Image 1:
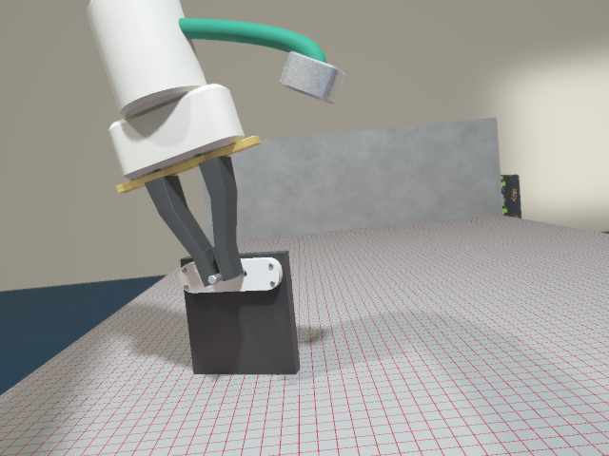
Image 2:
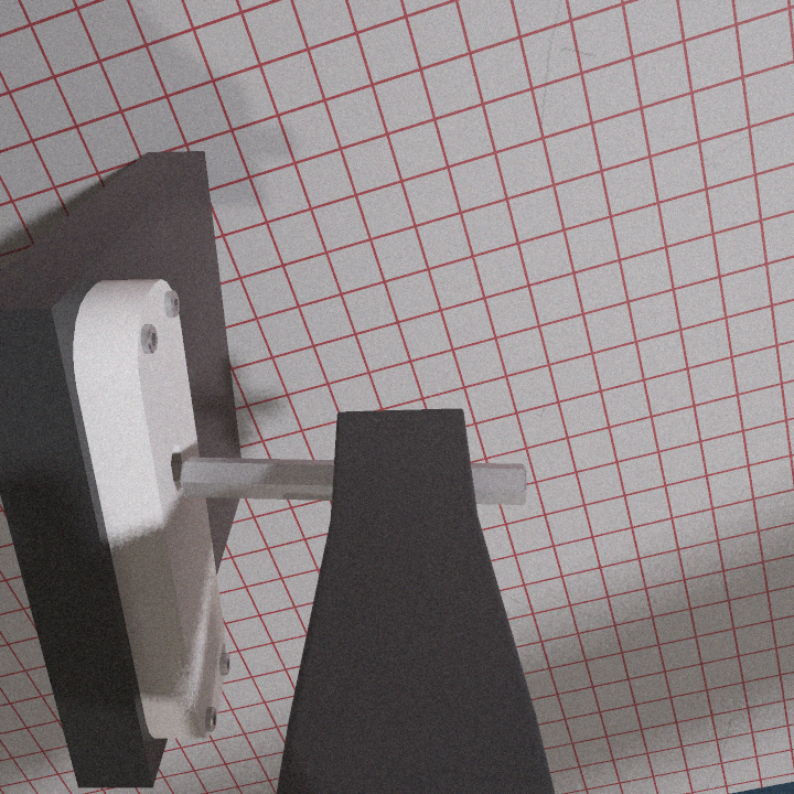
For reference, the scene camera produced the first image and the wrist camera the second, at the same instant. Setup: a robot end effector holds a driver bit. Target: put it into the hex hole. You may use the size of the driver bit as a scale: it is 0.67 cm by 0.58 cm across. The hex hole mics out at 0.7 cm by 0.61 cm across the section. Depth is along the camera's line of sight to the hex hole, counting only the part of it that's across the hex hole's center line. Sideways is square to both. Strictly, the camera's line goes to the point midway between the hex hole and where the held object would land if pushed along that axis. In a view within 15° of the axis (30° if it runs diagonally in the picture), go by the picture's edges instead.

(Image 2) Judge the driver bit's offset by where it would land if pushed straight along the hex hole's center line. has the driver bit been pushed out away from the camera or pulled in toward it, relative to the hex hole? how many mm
pulled in toward the camera, 3.1 mm

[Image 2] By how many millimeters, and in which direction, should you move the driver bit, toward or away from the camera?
3.1 mm away from the camera

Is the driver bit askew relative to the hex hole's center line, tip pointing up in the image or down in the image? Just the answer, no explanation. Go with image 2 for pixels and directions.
Up

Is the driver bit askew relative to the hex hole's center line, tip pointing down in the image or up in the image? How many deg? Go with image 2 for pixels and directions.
Up, 2 degrees

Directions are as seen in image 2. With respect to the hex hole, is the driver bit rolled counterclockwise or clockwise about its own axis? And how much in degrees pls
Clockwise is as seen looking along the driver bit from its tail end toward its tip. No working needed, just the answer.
Counterclockwise, 12 degrees

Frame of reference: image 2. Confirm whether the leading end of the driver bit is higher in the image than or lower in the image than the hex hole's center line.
Lower

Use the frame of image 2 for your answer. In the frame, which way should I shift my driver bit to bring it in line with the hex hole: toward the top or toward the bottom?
top

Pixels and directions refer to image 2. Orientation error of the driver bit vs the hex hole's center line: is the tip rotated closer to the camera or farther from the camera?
Farther

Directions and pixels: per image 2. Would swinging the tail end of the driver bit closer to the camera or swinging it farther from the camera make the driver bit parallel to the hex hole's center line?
Farther
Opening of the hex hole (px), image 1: [243, 273]
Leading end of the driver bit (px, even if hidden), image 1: [241, 269]
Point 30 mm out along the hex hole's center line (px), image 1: [228, 281]
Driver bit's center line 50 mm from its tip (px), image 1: [214, 279]
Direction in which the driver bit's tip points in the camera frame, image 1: [0.26, -0.04, 0.97]
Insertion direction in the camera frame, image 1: [0.25, -0.10, 0.96]
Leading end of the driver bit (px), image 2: [186, 476]
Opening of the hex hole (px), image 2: [176, 463]
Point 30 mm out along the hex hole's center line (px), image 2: [356, 460]
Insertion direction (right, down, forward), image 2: [-1.00, 0.02, 0.03]
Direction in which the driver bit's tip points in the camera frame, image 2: [-1.00, -0.01, 0.08]
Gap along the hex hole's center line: 2.4 mm
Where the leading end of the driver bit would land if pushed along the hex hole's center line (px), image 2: [171, 477]
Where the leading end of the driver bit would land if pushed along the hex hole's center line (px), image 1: [242, 269]

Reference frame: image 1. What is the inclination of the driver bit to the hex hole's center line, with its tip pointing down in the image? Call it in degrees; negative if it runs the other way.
3

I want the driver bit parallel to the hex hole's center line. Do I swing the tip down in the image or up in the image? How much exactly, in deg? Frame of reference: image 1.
Up, 3 degrees
